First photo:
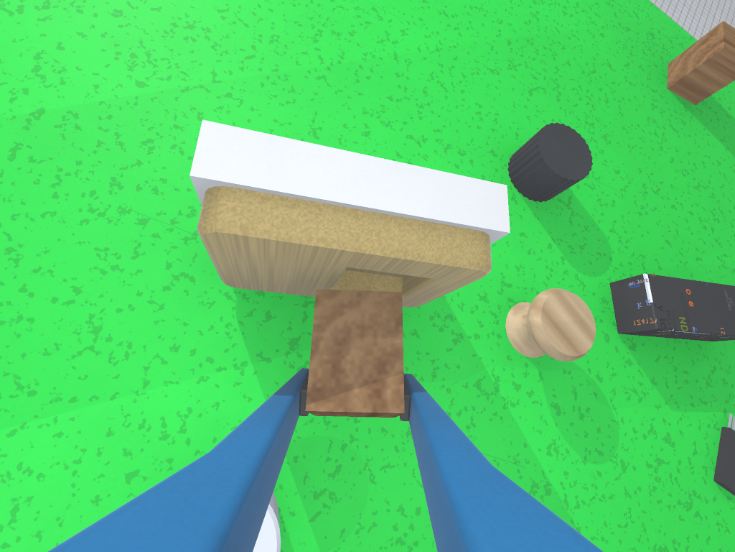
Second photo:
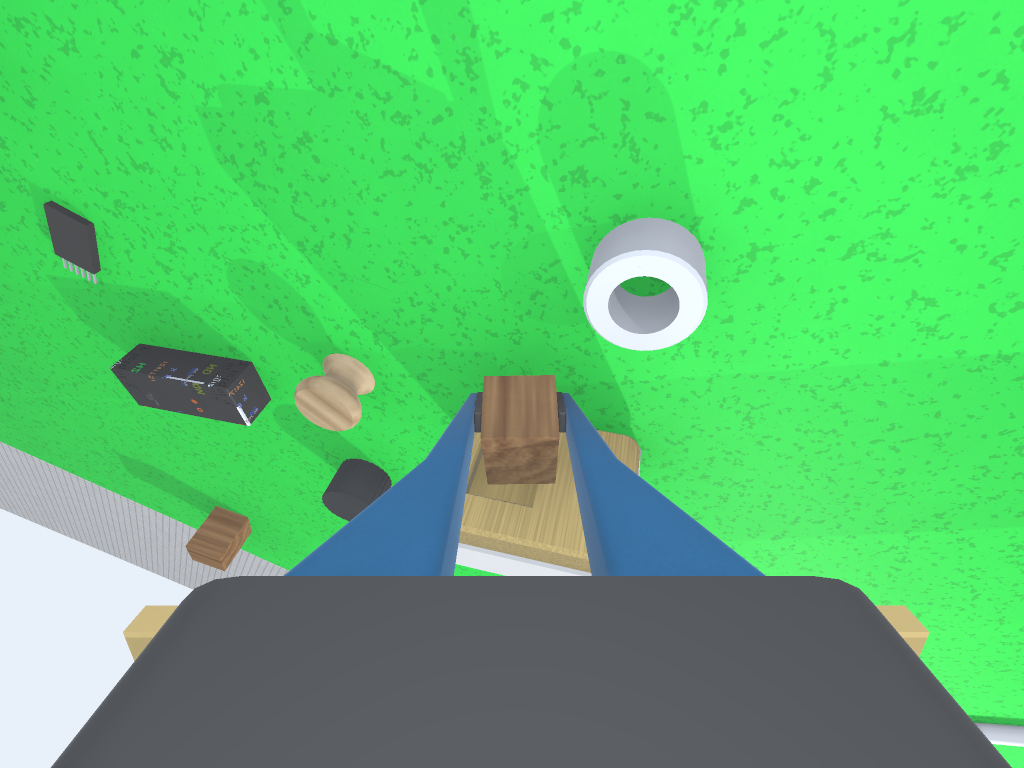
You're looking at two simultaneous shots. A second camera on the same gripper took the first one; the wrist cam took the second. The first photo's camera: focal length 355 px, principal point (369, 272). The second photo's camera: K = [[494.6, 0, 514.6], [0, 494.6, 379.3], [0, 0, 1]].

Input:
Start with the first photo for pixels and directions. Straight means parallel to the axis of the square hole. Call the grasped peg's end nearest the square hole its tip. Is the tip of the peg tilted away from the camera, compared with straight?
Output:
Yes

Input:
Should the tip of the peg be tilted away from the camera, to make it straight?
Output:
No

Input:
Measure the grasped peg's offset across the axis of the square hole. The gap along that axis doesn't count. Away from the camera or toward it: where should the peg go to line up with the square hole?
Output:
Toward it

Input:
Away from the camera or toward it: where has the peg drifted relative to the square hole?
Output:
Away from it

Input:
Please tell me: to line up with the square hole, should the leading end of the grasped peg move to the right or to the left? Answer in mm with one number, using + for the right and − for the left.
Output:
6.0

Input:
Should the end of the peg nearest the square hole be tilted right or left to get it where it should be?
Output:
right

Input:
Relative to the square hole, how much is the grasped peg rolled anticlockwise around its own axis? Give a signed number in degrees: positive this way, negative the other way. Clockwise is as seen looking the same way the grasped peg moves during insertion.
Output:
13

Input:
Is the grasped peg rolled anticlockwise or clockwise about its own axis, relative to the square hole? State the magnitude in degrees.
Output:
13° anticlockwise

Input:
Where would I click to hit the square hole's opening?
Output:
(378, 284)

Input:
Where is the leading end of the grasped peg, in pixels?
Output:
(358, 304)

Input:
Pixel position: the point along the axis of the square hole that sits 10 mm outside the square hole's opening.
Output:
(377, 316)

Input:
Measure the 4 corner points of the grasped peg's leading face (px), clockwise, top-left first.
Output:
(316, 289), (402, 292), (393, 317), (322, 315)

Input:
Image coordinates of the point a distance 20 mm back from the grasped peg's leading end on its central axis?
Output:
(356, 369)

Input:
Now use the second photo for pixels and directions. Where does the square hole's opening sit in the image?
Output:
(505, 470)

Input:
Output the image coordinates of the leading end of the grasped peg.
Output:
(521, 454)

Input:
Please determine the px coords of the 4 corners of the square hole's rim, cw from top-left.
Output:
(483, 439), (543, 451), (530, 504), (464, 491)

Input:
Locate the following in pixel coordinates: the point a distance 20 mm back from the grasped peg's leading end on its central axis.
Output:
(520, 425)

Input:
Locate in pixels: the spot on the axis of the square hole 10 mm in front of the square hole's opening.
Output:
(505, 454)

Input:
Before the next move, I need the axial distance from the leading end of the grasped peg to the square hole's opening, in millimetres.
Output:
6.2

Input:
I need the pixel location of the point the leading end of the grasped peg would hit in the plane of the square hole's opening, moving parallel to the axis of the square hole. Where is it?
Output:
(520, 464)

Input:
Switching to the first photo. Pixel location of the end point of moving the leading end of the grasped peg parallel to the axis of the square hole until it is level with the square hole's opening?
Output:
(359, 285)
